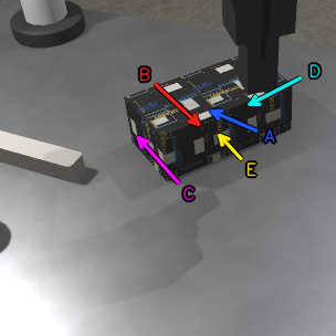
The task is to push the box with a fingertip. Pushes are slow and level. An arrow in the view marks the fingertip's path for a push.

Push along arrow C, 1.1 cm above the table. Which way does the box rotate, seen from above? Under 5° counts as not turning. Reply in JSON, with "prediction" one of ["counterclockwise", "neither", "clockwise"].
{"prediction": "clockwise"}
